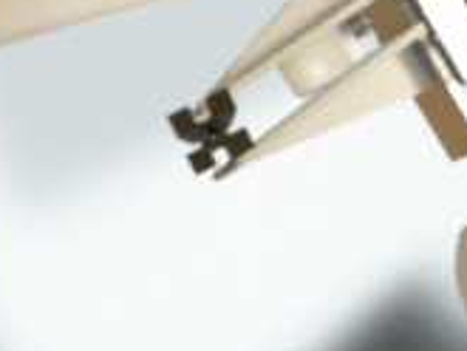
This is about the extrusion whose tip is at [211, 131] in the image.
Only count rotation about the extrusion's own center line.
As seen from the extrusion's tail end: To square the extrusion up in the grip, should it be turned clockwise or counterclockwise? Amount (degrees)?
clockwise, 7°

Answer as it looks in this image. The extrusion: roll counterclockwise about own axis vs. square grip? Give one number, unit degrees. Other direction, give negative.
-7
